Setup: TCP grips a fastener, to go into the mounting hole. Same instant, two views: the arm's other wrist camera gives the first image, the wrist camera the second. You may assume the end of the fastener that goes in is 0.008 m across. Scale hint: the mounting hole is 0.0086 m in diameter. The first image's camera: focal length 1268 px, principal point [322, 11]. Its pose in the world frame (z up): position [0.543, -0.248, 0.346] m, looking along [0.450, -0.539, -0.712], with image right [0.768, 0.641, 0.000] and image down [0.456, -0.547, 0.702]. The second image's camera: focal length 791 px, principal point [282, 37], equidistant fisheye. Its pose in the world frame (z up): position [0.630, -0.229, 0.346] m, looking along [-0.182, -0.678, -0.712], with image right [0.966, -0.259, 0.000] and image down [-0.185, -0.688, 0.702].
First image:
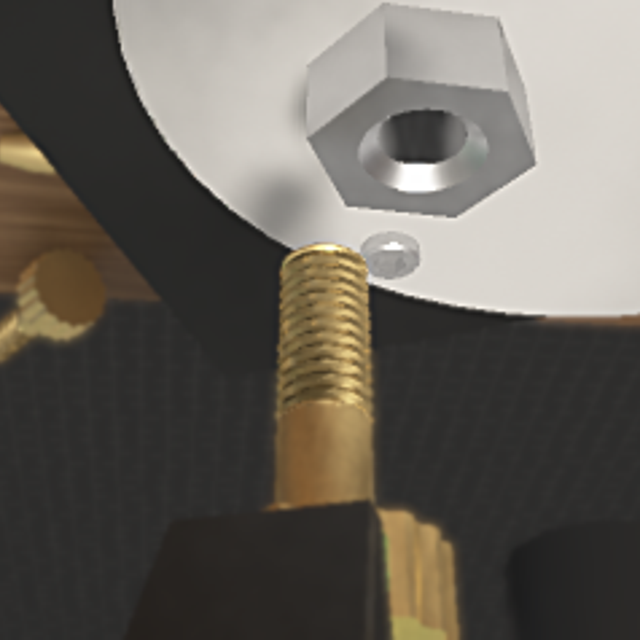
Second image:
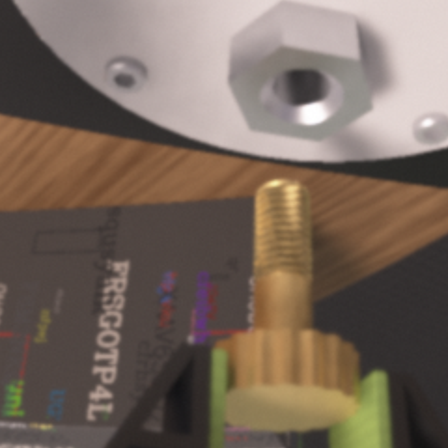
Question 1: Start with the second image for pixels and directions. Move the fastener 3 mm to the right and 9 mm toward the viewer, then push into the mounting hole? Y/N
Yes. It's already straight, so go ahead.
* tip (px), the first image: [324, 266]
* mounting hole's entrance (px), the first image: [423, 151]
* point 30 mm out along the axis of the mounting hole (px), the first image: [445, 456]
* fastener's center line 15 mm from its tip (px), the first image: [324, 423]
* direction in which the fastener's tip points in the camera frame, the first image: [0.00, -0.70, 0.71]
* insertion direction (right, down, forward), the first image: [0.00, -0.70, 0.71]
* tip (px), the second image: [282, 194]
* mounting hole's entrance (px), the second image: [302, 97]
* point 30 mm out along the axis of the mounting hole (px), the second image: [306, 281]
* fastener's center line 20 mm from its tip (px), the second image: [282, 318]
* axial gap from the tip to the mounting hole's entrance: 11 mm
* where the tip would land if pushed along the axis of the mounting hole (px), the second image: [282, 137]
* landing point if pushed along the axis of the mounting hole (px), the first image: [324, 172]
